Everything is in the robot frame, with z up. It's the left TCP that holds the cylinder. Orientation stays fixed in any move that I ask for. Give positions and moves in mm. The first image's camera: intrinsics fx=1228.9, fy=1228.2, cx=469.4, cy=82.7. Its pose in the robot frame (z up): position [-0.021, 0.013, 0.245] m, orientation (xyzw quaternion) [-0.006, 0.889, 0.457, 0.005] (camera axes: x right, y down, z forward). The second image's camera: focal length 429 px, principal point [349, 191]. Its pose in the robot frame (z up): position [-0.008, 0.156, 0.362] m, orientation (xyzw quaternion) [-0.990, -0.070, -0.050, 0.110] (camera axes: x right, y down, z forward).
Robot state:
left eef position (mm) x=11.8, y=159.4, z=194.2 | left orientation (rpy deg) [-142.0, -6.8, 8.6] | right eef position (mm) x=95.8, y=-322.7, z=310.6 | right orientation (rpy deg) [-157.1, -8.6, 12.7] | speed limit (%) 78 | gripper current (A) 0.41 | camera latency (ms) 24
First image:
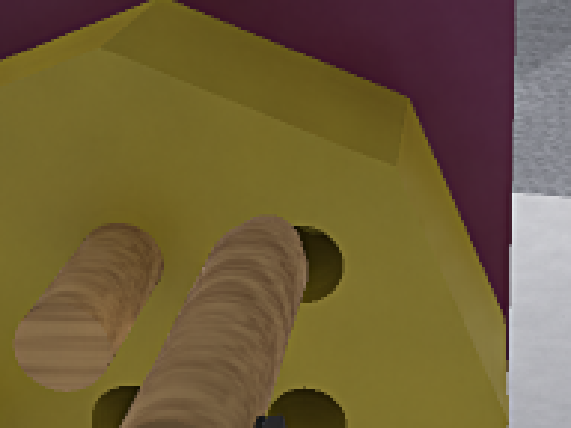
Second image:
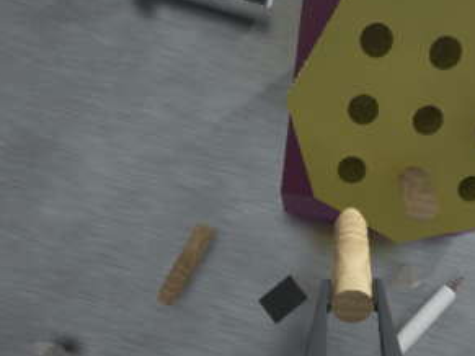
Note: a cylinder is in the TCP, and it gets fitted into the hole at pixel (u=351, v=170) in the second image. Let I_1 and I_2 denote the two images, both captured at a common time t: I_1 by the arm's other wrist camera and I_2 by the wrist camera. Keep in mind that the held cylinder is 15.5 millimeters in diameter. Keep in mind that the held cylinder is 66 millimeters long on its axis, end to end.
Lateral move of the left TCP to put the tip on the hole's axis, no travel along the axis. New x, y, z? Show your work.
Now at x=11.8, y=159.4, z=194.2
Move by x=-1.5, y=11.7, z=9.3
x: 11.8 - 1.5 = 10.3
y: 159.4 + 11.7 = 171.1
z: 194.2 + 9.3 = 203.5
Answer: x=10.3, y=171.1, z=203.5

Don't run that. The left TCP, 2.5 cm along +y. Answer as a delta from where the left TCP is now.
x=0.0, y=25.0, z=0.0
